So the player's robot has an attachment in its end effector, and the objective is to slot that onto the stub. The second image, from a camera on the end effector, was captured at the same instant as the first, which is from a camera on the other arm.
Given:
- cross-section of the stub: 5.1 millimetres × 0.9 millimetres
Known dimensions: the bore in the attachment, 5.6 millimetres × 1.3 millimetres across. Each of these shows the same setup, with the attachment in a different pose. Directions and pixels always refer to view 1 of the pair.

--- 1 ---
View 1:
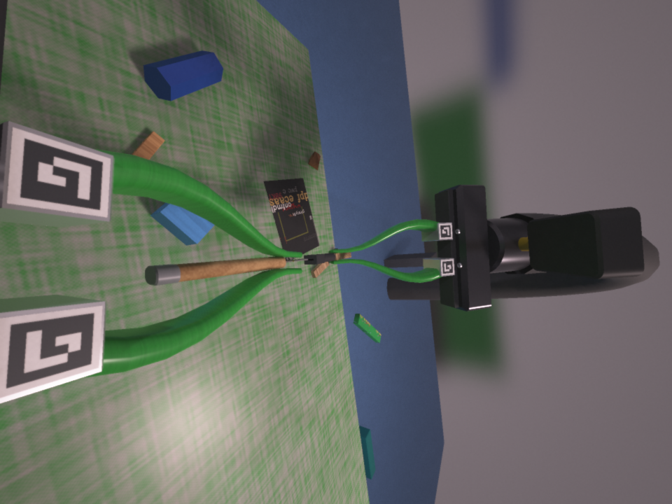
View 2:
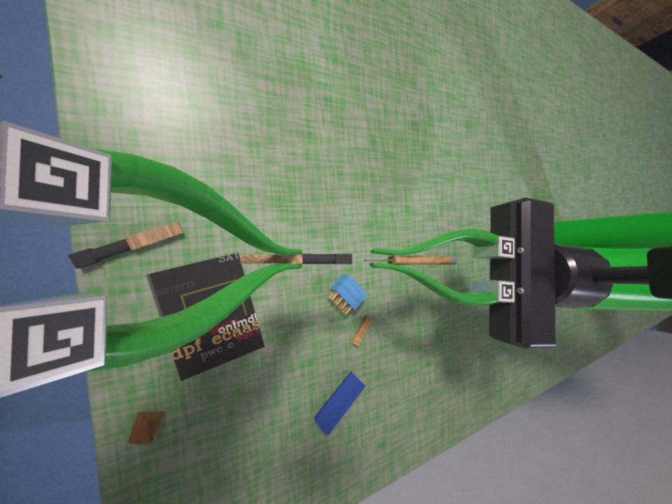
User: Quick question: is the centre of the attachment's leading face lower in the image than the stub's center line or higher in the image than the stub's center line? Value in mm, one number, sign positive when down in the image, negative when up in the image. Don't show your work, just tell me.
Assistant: 0.7
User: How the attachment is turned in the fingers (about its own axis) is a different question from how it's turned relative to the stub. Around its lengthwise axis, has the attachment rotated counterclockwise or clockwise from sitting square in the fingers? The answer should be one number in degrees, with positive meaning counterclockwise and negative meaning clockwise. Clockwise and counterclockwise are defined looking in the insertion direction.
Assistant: 0
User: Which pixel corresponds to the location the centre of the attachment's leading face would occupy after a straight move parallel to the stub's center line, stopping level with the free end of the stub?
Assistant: (300, 260)

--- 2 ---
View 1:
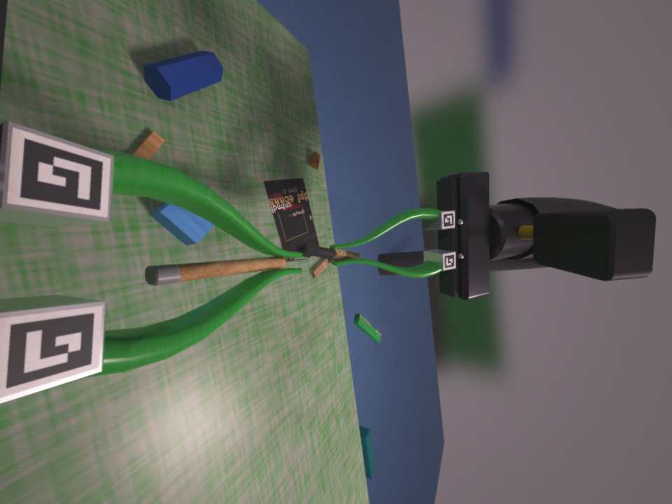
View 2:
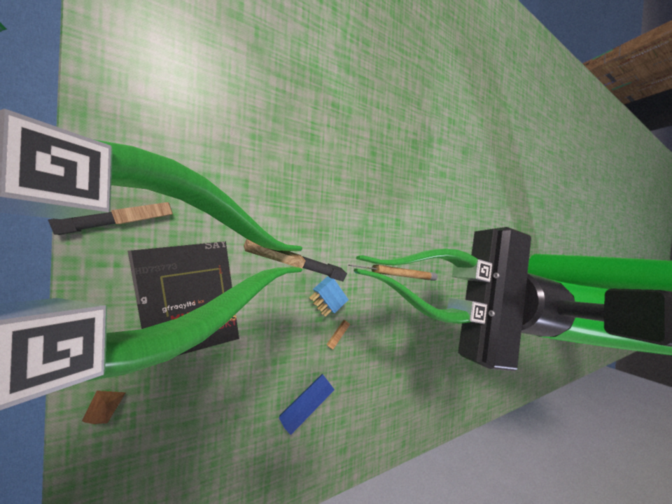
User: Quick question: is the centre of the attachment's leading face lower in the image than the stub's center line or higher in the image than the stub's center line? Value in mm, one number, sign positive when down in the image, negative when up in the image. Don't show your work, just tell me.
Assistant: -7.9
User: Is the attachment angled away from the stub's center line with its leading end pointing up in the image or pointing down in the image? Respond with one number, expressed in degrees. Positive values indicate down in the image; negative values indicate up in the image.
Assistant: -9
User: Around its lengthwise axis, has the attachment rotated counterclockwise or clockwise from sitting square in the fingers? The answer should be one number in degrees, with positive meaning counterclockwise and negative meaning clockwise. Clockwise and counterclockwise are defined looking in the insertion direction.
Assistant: -23
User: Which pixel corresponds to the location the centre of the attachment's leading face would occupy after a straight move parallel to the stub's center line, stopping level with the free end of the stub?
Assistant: (298, 248)

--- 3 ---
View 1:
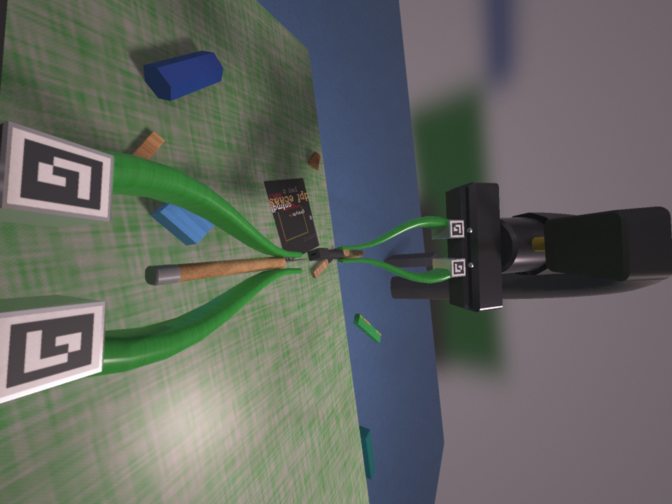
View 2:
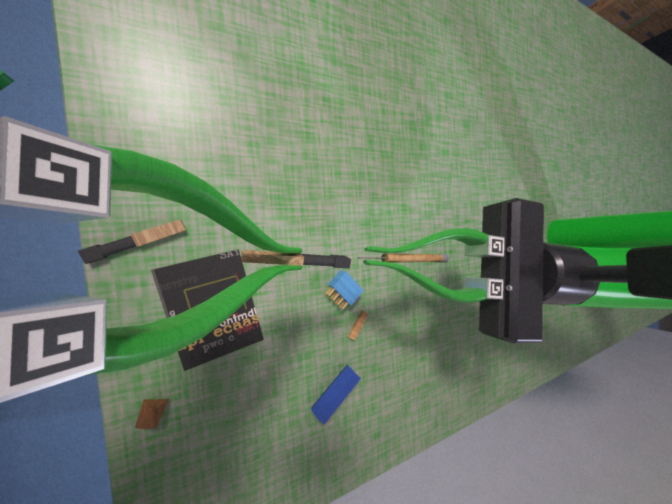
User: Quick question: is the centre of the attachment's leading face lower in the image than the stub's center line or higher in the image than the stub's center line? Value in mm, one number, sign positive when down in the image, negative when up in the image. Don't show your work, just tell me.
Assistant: -3.0
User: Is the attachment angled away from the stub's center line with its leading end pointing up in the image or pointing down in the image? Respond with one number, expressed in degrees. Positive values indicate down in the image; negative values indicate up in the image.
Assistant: -3
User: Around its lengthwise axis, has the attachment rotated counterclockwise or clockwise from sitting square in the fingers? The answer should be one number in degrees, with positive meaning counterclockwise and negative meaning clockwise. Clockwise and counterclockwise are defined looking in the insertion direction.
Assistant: -15
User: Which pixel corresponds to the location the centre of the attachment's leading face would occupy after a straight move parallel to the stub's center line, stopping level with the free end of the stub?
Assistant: (304, 255)

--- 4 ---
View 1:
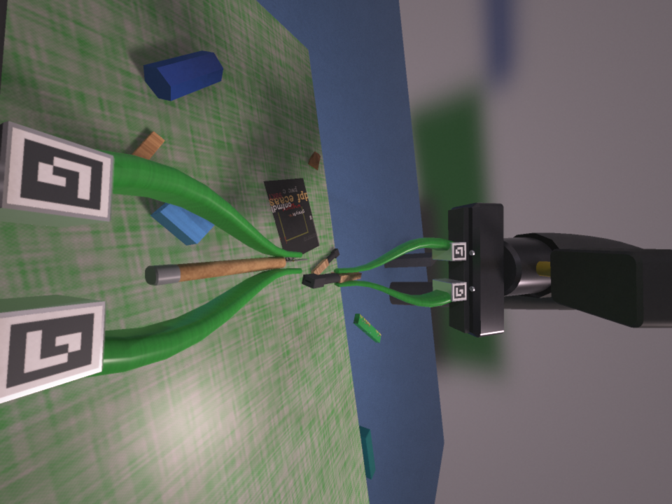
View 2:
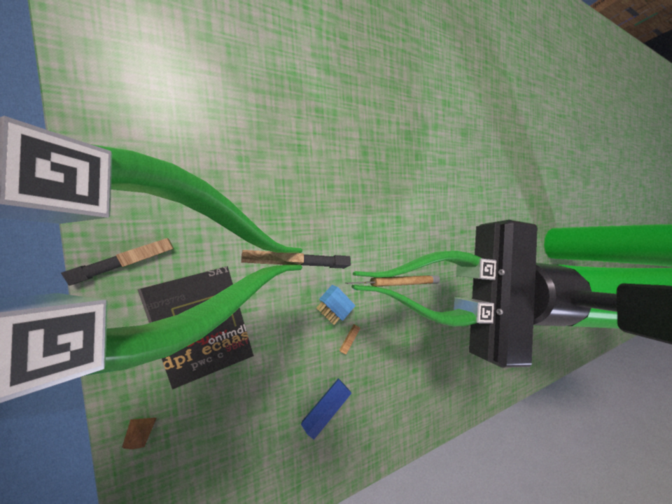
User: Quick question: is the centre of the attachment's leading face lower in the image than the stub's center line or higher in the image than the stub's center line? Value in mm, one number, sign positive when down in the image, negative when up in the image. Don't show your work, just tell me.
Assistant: 15.9
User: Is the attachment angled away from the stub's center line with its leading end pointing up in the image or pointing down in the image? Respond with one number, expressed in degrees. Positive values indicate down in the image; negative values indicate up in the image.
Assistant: -3
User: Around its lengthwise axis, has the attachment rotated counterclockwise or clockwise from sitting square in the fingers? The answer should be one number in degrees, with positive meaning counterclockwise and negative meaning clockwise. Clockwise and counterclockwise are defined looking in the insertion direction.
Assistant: 14
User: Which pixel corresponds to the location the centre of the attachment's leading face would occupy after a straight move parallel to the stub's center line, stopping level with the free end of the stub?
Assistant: (307, 281)

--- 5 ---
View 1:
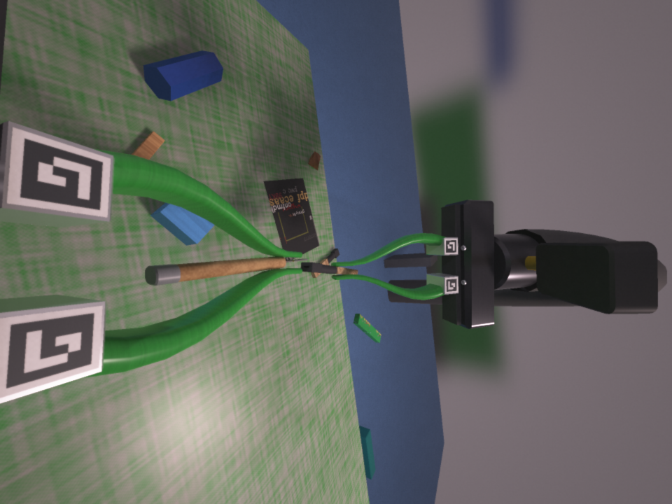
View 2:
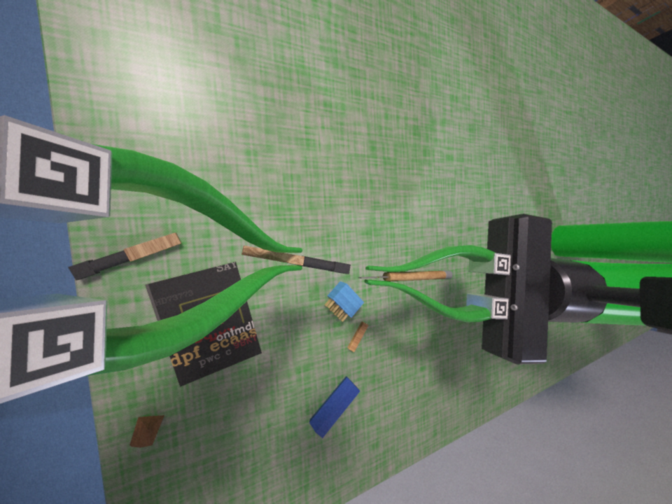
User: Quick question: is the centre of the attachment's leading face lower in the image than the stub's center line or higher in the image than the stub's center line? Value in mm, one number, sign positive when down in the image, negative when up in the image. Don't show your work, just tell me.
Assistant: 5.6
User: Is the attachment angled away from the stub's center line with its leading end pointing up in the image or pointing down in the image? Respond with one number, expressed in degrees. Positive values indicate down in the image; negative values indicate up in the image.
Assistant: -10
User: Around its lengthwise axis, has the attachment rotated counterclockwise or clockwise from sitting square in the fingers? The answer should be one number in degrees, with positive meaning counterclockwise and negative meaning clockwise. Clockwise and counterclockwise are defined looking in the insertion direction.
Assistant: 0
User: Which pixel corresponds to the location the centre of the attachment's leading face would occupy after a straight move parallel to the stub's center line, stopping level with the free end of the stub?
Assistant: (299, 267)
